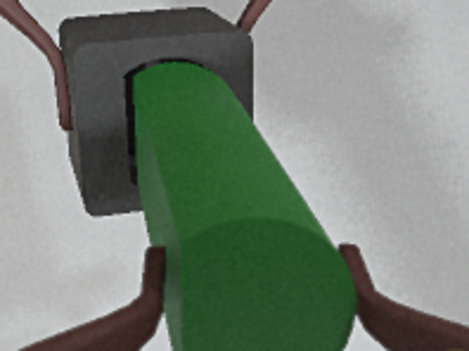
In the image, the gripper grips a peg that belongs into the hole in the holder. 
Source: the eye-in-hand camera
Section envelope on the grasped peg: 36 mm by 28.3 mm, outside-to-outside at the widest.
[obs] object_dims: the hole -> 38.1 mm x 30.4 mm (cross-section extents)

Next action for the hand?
Swing the peg's tail end 6 degrees right, pivoting on its tip. Move the peg 1.9 mm down in the image. Then guide it straight in.
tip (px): [174, 128]
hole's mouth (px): [167, 125]
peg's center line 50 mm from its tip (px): [202, 204]
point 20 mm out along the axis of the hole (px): [184, 148]
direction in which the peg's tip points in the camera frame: [-0.13, -0.46, 0.88]
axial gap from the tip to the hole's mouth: 9.1 mm
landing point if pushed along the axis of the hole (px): [167, 119]
